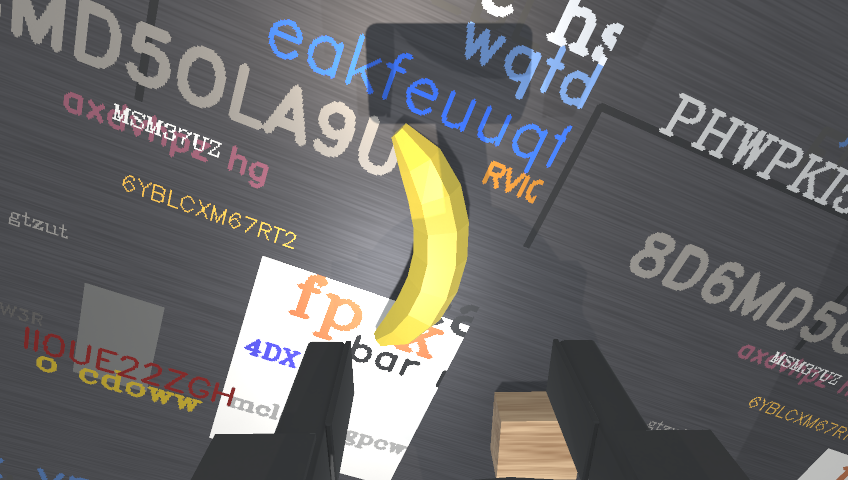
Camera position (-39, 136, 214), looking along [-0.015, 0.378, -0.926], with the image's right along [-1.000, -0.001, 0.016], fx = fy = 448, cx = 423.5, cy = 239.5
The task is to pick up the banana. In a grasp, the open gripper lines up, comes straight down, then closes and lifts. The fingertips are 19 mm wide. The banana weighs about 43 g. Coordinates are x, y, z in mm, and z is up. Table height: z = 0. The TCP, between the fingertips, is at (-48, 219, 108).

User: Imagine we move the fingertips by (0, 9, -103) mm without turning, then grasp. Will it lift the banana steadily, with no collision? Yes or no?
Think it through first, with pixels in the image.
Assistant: Open fingertips: (381, 252) and (492, 252)
Their height above the table: 5 mm
Way in: clear.
The fingers overlap it by 18 mm from their tips.
Width at the pads: 29 mm
Once gripped, the pads press on it about 5° from head-on.
Weight: about 43 g
Center of mass: (427, 253), 6 mm horizontally from the middle of where it's gripped
The pads can hold that.
Answer: Yes

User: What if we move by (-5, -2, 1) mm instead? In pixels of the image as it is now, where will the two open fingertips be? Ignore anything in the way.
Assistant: (369, 363) and (567, 362)

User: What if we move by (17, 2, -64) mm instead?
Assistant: (333, 275) and (468, 274)
